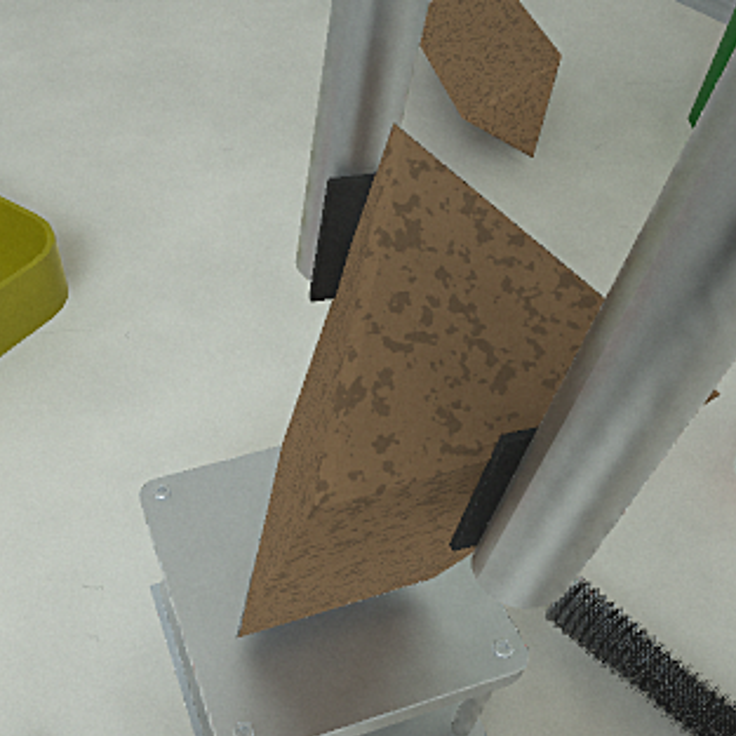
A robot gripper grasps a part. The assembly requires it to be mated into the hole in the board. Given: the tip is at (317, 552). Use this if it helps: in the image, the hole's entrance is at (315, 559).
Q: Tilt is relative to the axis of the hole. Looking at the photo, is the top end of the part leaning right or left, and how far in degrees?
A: Right, 8°
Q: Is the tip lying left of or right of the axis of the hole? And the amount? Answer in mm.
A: Right, 0.4 mm
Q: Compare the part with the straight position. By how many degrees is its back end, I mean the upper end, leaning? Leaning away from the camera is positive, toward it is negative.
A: -20°
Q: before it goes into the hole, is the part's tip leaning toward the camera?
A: no
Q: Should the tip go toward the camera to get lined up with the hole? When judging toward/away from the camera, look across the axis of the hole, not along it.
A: No
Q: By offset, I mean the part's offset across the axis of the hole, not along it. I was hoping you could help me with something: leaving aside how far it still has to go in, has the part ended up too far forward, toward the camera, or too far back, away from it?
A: forward
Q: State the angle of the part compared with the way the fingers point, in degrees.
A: 22 degrees
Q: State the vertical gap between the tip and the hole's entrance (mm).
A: 8.6 mm
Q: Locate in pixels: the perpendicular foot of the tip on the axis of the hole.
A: (317, 537)
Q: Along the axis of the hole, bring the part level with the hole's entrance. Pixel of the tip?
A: (316, 574)
